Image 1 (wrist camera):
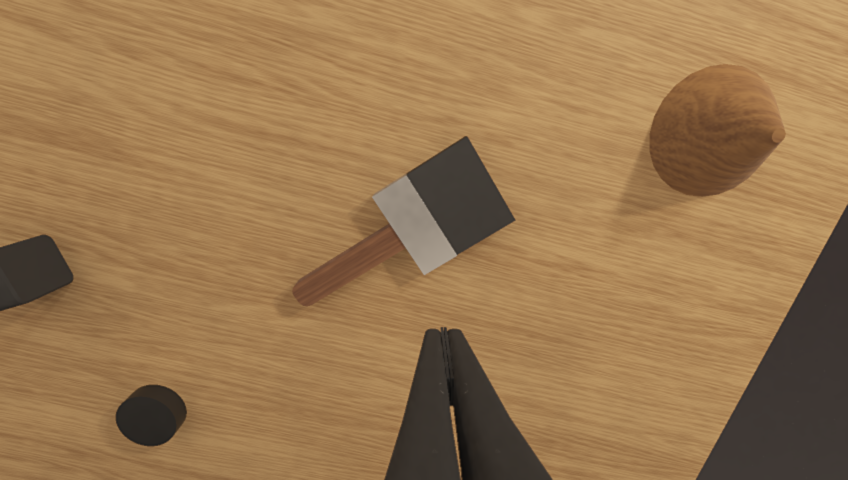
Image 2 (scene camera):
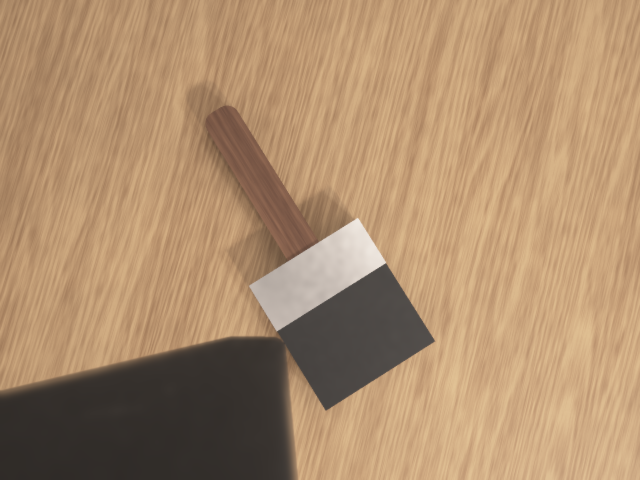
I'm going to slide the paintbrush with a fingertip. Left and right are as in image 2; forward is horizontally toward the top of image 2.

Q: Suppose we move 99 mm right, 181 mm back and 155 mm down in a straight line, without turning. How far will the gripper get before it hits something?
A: About 214 mm
